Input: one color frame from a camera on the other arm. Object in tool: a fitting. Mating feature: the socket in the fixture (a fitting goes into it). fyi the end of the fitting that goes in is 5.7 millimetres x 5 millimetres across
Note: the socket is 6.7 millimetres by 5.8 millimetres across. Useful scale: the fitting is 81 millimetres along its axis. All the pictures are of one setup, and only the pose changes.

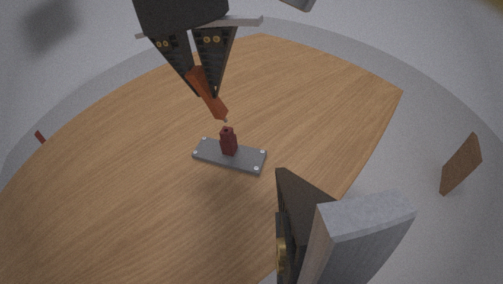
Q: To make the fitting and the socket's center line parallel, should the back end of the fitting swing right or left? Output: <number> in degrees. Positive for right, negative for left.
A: +16
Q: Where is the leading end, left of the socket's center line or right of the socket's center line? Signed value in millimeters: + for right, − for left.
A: +2.2
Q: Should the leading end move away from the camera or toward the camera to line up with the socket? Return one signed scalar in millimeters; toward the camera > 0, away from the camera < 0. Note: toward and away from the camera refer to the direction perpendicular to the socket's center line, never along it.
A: -2.4
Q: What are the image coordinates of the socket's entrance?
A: [226, 130]
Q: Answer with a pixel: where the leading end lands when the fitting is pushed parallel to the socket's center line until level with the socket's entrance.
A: [227, 131]
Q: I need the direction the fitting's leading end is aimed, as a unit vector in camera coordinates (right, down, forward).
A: [0.28, 0.49, 0.82]

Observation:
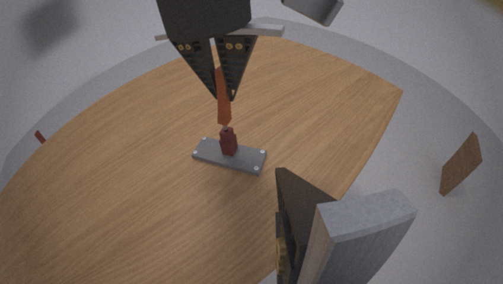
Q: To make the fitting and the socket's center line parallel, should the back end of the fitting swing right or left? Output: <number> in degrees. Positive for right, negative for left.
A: -7
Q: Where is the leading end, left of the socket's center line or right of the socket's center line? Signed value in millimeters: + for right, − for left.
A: -0.9
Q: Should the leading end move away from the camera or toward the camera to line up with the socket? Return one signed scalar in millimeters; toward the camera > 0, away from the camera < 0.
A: -4.0
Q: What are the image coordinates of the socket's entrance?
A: [226, 130]
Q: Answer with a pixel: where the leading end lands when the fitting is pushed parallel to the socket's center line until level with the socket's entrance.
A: [225, 132]
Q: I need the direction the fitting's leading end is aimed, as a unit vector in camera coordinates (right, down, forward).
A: [-0.07, 0.68, 0.73]

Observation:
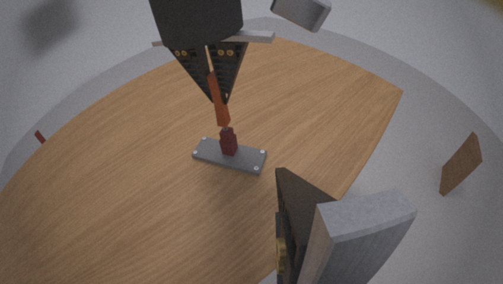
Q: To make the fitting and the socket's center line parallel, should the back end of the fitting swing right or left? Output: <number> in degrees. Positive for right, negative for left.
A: 0
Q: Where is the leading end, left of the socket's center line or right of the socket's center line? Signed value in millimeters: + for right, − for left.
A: -0.4
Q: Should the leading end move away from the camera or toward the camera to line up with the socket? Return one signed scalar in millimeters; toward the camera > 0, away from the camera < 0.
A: 0.0
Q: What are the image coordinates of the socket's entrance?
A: [226, 130]
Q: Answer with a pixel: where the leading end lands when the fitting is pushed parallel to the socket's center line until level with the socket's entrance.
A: [225, 130]
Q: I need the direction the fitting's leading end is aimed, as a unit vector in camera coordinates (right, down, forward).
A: [0.04, 0.66, 0.75]

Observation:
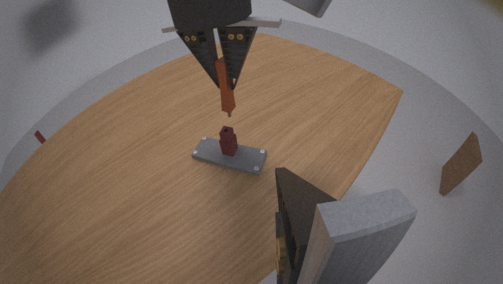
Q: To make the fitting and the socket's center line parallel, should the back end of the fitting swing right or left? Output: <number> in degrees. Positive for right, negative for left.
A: -2
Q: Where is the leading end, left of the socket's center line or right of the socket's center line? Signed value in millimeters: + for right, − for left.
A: +8.0
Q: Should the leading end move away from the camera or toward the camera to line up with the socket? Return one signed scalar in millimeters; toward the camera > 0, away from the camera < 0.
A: +15.6
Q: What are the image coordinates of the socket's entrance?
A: [226, 130]
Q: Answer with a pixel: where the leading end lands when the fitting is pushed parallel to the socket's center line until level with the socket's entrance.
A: [230, 121]
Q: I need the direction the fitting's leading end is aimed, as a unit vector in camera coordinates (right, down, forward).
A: [0.00, 0.63, 0.78]

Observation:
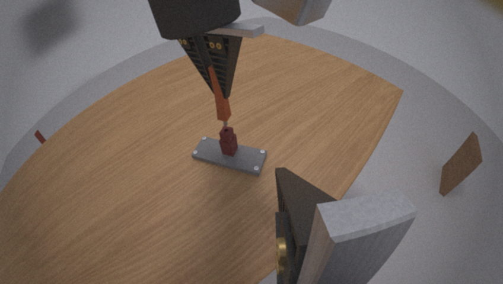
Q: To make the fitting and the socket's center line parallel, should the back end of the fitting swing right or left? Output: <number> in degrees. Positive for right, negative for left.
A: -1
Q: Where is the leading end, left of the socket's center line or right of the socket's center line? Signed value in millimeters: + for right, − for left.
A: +1.0
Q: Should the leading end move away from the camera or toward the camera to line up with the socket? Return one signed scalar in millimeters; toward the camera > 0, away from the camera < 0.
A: +1.0
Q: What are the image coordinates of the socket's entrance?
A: [226, 130]
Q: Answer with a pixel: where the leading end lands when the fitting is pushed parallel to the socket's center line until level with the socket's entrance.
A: [226, 129]
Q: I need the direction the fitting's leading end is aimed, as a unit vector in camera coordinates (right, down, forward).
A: [0.02, 0.67, 0.74]

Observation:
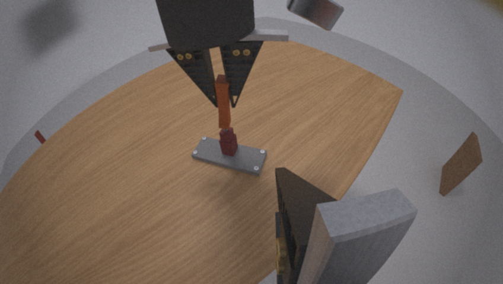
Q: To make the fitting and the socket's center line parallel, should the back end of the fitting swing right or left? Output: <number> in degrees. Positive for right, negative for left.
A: -5
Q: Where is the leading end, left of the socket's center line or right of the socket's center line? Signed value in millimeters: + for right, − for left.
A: -0.8
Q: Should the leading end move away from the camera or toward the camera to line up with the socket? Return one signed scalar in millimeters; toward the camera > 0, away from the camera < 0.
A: -1.7
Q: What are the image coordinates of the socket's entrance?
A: [226, 130]
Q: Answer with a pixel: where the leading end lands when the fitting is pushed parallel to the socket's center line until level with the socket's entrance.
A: [225, 131]
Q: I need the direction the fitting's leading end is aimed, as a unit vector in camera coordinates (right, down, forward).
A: [-0.08, 0.54, 0.84]

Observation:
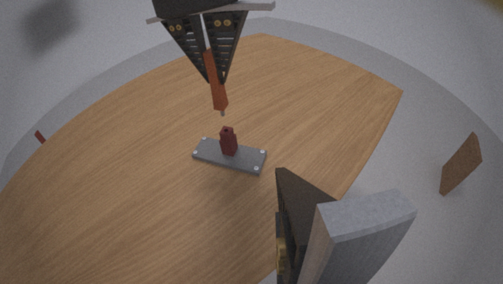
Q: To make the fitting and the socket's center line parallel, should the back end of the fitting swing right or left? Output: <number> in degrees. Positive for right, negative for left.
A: 0
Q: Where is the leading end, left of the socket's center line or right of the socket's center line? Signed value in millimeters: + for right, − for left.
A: 0.0
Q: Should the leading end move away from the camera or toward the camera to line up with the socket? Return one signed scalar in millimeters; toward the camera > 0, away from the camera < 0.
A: 0.0
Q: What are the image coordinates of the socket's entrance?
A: [226, 130]
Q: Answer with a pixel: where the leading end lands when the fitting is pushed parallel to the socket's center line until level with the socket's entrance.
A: [226, 130]
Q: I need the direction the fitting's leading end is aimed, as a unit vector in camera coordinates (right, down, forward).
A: [0.04, 0.66, 0.75]

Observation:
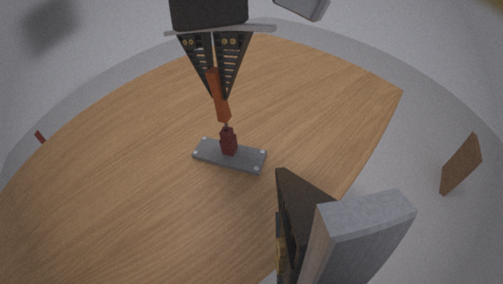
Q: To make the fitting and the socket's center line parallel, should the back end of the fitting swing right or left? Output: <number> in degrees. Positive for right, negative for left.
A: +2
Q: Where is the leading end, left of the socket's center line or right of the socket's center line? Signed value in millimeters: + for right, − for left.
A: +1.9
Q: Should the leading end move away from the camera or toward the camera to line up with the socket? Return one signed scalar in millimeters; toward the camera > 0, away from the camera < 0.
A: +3.4
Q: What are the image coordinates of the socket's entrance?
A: [226, 130]
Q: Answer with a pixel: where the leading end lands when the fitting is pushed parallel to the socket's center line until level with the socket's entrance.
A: [227, 128]
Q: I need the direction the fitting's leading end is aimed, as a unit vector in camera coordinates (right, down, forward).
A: [0.07, 0.63, 0.77]
